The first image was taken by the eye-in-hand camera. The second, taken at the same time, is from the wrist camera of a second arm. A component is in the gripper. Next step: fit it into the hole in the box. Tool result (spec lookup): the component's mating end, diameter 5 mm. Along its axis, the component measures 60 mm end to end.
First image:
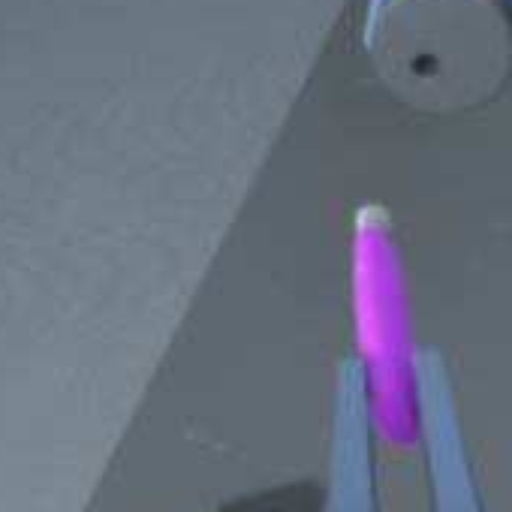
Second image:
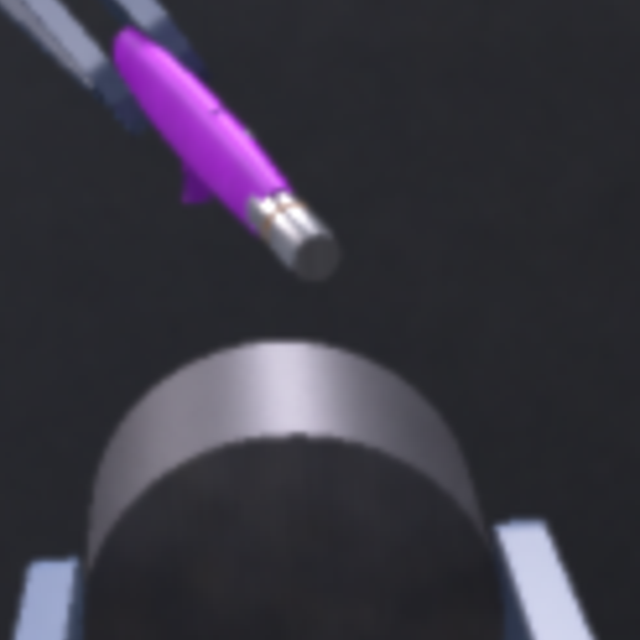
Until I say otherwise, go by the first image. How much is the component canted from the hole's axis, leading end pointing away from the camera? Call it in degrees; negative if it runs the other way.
17.3
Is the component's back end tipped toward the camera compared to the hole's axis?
yes
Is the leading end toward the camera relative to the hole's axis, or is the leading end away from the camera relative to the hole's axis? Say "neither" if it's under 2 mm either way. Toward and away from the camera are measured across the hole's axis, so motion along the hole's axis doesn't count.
neither
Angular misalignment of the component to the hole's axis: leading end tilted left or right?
left
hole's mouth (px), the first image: (425, 66)
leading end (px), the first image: (373, 220)
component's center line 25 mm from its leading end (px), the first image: (380, 286)
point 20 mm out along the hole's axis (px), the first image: (413, 123)
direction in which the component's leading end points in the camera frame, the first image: [0.04, -0.30, 0.95]
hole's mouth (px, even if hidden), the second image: (338, 521)
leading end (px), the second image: (316, 258)
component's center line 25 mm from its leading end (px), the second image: (228, 162)
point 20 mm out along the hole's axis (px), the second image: (320, 410)
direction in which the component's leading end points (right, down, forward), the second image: [0.27, 0.37, -0.89]
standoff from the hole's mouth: 50.3 mm
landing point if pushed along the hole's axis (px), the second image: (358, 491)
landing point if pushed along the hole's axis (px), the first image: (411, 61)
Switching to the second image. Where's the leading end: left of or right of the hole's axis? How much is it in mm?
right, 1.8 mm
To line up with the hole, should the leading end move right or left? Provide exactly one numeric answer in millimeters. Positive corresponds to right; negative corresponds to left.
-1.8
